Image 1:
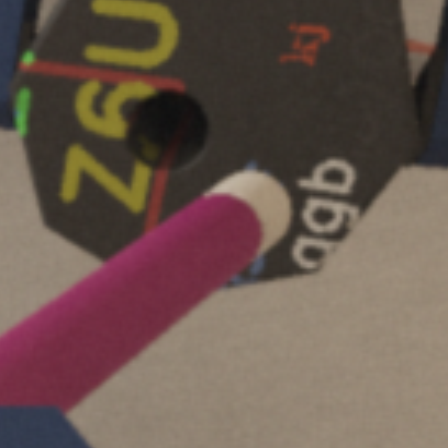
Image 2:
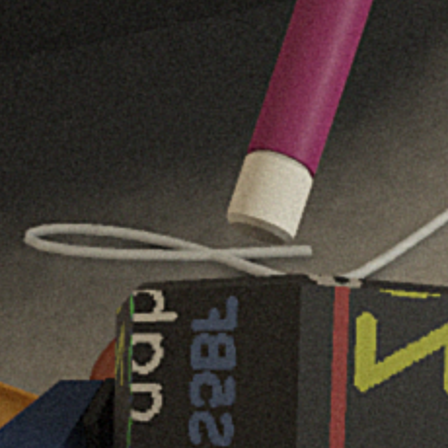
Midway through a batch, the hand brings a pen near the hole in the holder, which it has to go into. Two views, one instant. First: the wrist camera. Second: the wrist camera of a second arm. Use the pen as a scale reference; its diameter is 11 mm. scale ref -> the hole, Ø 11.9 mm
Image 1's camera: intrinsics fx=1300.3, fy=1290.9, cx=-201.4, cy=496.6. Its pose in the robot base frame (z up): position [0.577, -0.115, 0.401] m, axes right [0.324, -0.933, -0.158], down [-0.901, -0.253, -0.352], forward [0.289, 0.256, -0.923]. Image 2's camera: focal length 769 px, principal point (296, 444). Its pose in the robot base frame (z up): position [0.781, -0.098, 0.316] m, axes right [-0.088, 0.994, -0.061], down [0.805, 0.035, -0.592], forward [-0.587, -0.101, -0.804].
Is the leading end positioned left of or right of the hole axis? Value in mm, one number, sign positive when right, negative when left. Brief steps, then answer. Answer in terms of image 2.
Leading end at (258, 233), hole at (348, 310)
Gap along the axis ≈ 12.2 mm
Pushed straight in, it lands at (255, 312)
Its miss has a component of 92.0 px left
Scale that way ≈ 6.56 px/mm
Offset = 92.0 / 6.56 = 14.0 mm
Final answer: -14.0
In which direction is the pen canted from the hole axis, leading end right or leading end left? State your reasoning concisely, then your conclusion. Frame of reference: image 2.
Leading end at (258, 233)
30 mm back along its center line: (319, 48)
If it were straight, that would be at (263, 36)
The difference has a component of 55.9 px right
At about 6.48 px/mm, that's 55.9 / 6.48 = 8.6 mm
Its tail end leans asin(8.6 / 30) = 17° that way, so its leading end points left
Final answer: Left
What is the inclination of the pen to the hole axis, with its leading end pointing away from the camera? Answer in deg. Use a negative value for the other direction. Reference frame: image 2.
-1
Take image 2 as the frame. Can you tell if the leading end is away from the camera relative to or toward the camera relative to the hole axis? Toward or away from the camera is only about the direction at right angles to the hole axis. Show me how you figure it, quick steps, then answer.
Image 2: leading end at (258, 233), hole at (348, 310)
Image 1: leading end at (253, 209), hole at (166, 132)
Let g be the gap along the axis, d the offset away from image 2's camera, and s the offset to the right in image 2
s ≈ -14.0 mm
In image 2 it looks 11.5 mm out along the axis: 0.99 g - 0.12 d - 0.01 s = 11.5
In image 1 it looks 4.8 mm out along the axis: 0.26 g + 0.91 d + 0.31 s = 4.8
Solving: g = 12.3 mm, d = 6.5 mm
Final answer: Away
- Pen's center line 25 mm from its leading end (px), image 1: (179, 265)
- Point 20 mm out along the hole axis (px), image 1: (148, 169)
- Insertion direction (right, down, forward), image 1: [0.35, -0.48, 0.80]
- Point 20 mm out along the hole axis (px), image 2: (352, 173)
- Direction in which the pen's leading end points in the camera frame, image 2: [-0.32, 0.95, 0.02]
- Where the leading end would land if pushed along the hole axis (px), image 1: (259, 184)
